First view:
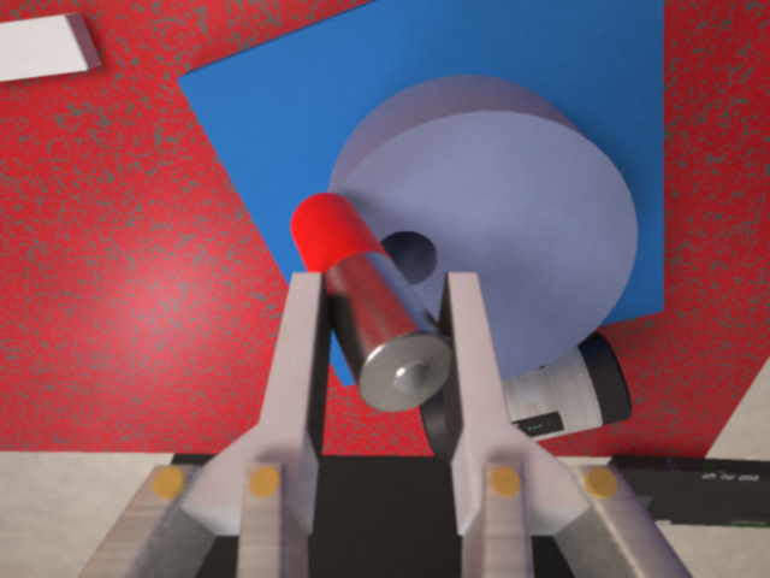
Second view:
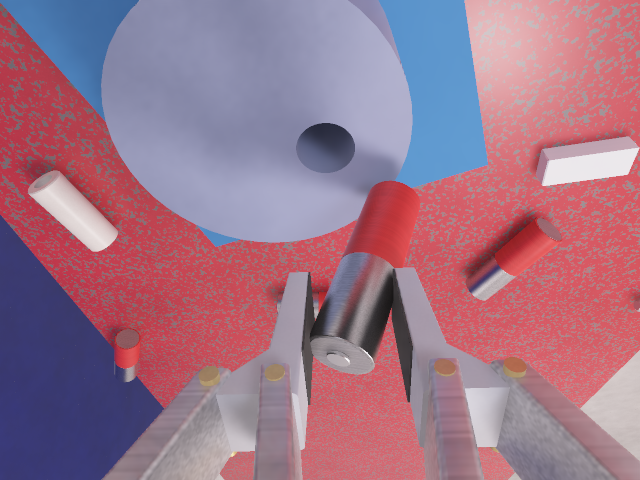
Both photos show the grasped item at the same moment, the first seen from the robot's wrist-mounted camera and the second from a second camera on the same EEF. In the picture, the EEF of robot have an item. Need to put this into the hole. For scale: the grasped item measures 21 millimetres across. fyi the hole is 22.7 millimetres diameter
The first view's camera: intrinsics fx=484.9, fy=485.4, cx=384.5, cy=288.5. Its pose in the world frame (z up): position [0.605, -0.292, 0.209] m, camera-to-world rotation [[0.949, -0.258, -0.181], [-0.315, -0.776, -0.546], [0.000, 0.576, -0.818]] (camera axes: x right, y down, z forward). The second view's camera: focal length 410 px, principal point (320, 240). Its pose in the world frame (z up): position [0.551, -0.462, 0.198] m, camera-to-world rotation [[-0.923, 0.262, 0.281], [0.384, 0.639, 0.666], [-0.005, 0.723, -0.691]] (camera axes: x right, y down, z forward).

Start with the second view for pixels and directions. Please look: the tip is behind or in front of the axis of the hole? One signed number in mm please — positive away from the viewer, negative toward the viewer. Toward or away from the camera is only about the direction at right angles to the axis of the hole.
21

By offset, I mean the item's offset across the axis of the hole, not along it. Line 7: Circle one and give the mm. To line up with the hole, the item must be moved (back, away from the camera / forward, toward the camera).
Forward, toward the camera, 21 mm

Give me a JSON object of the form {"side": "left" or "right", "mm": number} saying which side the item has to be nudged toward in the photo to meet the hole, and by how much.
{"side": "left", "mm": 24}

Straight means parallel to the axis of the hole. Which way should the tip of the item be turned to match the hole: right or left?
Left

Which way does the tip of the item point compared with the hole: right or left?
Right
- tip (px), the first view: (324, 224)
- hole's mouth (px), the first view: (405, 259)
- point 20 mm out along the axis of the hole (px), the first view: (407, 292)
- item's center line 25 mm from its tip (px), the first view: (346, 263)
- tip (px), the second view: (393, 201)
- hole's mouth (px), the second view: (325, 149)
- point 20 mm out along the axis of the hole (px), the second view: (325, 181)
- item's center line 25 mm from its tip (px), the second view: (378, 246)
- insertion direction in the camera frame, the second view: [0.00, -0.72, 0.69]
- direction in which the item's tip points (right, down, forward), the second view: [0.34, -0.71, 0.62]
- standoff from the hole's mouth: 10 mm
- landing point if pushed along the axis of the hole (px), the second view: (391, 184)
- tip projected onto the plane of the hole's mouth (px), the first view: (327, 209)
